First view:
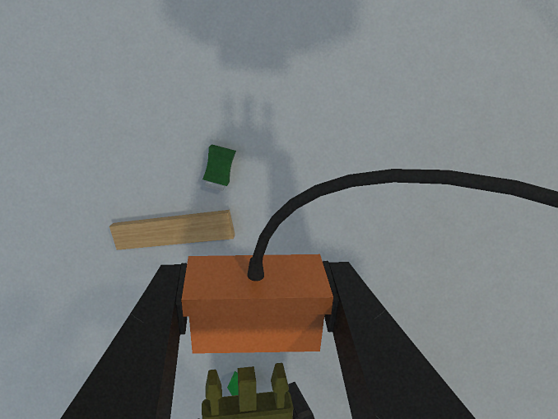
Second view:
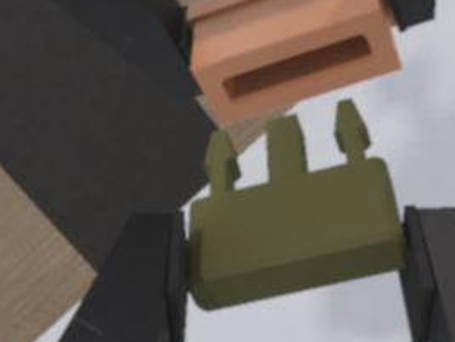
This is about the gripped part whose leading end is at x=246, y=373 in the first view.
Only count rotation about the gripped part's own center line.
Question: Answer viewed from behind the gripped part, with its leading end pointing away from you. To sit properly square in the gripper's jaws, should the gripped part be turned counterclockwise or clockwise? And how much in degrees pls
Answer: clockwise, 16°
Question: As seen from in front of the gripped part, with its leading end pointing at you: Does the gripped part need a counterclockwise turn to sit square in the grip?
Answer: yes
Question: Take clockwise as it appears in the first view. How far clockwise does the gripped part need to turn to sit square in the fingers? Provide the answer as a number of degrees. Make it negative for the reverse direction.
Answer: -16
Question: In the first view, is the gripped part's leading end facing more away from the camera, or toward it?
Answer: toward
